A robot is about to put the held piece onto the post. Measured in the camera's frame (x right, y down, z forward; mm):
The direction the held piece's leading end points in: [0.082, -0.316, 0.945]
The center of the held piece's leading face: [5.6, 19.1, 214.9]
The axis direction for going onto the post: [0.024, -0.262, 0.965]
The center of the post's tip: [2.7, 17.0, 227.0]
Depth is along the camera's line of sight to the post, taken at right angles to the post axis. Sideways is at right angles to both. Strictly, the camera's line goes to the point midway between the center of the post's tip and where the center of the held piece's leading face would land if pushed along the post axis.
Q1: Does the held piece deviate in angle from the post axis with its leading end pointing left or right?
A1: Right
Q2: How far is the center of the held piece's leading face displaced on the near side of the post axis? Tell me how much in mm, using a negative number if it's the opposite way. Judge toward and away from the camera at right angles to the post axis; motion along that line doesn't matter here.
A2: 1
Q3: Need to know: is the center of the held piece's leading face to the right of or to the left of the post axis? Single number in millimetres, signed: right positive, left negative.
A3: 3
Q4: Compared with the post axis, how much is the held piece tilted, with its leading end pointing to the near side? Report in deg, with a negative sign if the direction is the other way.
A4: 3
